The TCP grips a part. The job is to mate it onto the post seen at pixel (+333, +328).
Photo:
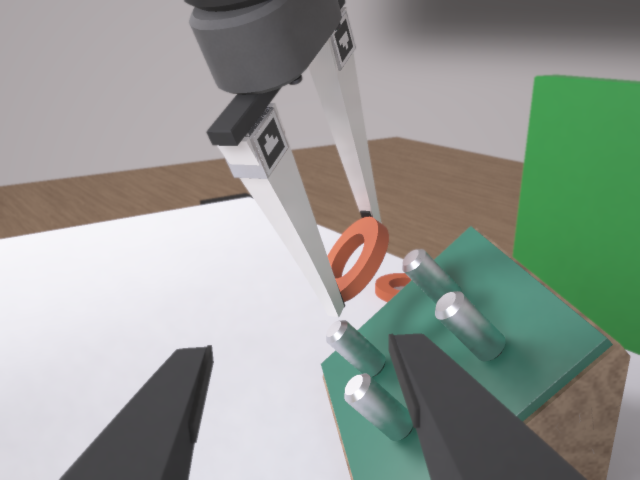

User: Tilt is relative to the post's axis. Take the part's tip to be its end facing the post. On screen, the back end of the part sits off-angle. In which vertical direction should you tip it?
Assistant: Up
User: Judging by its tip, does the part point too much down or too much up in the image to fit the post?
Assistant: up
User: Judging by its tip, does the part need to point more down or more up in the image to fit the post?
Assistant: down
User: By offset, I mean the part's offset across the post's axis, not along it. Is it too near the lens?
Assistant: No
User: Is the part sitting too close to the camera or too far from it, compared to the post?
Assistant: Too far
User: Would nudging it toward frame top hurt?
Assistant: Yes
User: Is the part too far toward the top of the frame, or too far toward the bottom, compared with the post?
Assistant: Too far toward the top
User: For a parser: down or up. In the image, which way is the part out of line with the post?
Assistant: up
